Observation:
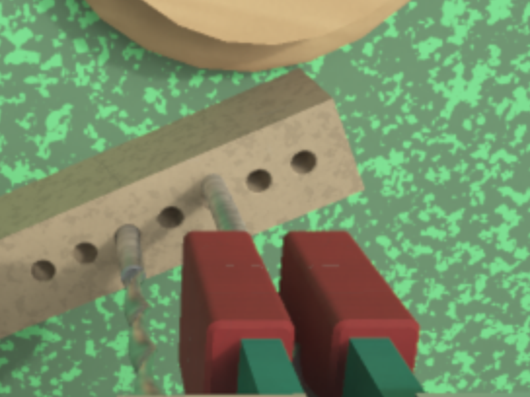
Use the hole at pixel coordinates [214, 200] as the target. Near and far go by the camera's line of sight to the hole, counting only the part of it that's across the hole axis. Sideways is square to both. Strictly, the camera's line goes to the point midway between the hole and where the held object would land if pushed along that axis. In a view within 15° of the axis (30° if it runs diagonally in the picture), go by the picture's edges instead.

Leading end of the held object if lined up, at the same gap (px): (214, 200)
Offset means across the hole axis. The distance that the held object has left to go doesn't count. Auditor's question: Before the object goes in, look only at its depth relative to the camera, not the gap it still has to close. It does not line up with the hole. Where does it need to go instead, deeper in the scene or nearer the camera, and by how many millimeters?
Deeper in the scene, 3.0 mm
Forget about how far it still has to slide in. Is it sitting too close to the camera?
Yes
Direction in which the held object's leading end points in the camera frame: [-0.02, -0.31, 0.95]
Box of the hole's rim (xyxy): [202, 188, 227, 211]
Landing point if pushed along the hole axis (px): (212, 183)
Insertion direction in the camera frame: [-0.05, -0.36, 0.93]
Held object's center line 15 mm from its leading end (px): (228, 221)
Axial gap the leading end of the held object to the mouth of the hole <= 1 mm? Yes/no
Yes
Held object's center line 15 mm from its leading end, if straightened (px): (230, 226)
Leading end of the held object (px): (212, 183)
